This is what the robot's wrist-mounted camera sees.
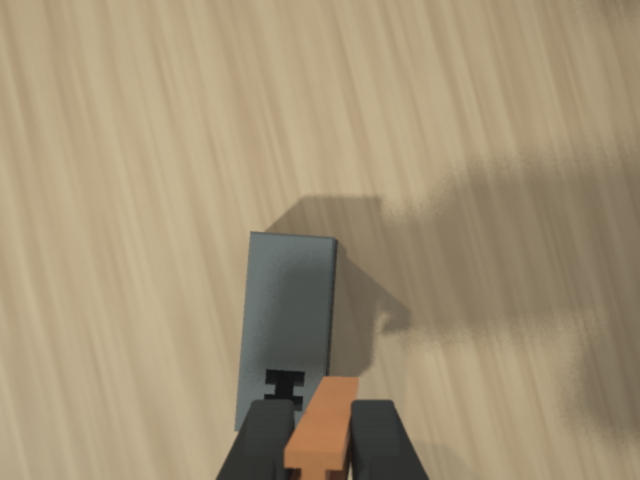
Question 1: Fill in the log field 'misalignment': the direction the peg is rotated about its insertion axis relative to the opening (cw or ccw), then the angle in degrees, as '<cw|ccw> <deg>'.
ccw 4
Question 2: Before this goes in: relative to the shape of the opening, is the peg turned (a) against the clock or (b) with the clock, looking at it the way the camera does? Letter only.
a
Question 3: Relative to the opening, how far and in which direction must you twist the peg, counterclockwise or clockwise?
Twist it 4° clockwise.
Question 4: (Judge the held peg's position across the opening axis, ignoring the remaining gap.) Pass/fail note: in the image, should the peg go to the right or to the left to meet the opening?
To the left
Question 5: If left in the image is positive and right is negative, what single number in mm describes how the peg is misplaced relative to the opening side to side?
-13.7 mm
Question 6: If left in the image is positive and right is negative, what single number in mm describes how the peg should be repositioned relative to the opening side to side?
+13.7 mm
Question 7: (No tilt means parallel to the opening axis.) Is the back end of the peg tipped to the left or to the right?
left
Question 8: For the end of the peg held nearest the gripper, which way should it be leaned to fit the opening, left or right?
right
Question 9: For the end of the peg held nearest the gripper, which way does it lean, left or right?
left
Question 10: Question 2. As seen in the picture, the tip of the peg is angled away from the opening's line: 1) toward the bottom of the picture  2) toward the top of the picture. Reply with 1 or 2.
2
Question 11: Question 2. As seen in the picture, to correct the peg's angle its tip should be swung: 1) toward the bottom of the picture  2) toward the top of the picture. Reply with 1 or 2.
1
